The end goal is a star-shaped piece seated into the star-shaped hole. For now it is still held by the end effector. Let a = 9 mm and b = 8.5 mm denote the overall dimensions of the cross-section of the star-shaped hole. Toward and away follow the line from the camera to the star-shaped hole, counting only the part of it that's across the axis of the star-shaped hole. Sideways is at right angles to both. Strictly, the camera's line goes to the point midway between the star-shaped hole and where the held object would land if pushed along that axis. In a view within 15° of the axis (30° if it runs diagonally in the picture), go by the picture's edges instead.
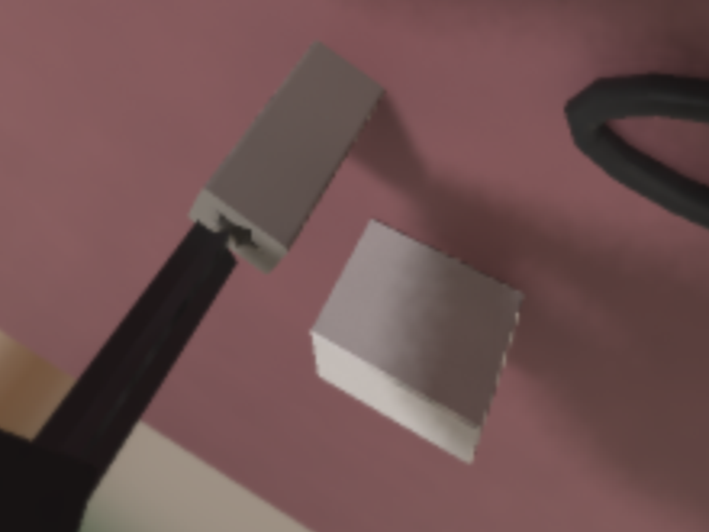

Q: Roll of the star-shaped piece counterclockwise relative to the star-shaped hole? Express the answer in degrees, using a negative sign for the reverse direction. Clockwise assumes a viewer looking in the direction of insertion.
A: 5

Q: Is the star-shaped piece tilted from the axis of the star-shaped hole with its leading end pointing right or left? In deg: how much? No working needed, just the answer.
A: 0°

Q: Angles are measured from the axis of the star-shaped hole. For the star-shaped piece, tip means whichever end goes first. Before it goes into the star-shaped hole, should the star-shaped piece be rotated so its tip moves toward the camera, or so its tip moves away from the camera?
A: It should be rotated so its tip moves toward the camera.

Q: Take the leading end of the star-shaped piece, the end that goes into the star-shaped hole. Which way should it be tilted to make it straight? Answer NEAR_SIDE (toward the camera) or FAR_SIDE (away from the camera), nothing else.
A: NEAR_SIDE

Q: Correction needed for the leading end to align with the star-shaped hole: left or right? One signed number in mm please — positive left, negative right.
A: -1.8

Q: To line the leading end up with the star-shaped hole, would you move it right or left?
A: Right

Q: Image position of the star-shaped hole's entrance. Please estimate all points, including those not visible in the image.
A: [235, 233]

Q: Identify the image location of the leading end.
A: [211, 245]

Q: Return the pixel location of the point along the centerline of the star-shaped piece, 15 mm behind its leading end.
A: [145, 341]

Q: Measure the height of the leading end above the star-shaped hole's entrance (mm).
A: 3.2 mm

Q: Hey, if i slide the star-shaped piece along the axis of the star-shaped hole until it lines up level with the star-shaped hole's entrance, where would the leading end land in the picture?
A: [226, 224]

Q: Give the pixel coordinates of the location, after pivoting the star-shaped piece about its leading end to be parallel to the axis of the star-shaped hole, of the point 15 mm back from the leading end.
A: [131, 361]
